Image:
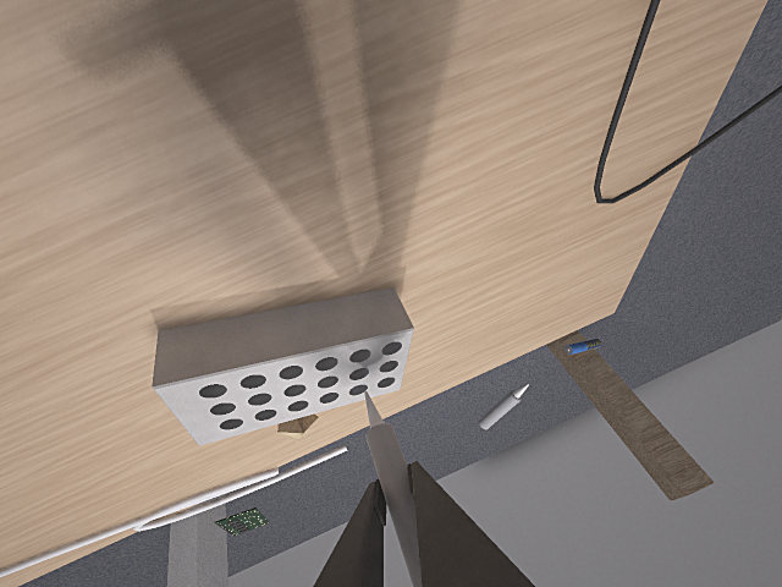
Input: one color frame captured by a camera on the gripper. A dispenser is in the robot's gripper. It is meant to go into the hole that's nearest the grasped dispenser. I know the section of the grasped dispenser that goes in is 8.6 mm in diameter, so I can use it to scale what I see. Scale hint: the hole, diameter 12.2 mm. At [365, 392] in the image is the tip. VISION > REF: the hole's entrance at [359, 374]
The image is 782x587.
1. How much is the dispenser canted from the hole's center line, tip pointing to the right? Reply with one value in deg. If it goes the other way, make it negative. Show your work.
Tip at [365, 392]
50 mm back along its center line: [397, 482]
If it were straight, that would be at [396, 482]
The difference has a component of 0.5 px to the right
At about 2.12 px/mm, that's 0.5 / 2.12 = 0.2 mm
Its tail end leans asin(0.2 / 50) = 0° that way
Final answer: 0
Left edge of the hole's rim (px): [349, 377]
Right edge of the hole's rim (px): [369, 370]
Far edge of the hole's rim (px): [360, 379]
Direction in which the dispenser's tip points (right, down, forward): [-0.34, -0.71, 0.62]
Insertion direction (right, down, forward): [-0.33, -0.70, 0.63]
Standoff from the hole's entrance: 11.5 mm
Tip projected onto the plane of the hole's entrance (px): [360, 375]
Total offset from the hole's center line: 1.3 mm
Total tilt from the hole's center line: 0°
